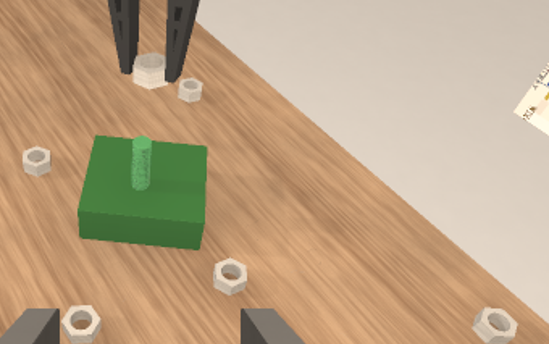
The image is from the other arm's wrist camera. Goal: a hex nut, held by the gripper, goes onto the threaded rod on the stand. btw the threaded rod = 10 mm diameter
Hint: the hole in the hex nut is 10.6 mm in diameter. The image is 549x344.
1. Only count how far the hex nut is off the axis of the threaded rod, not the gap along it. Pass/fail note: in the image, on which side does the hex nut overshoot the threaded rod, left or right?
Right
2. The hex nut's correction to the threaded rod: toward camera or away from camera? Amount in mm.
Toward camera, 11.9 mm.
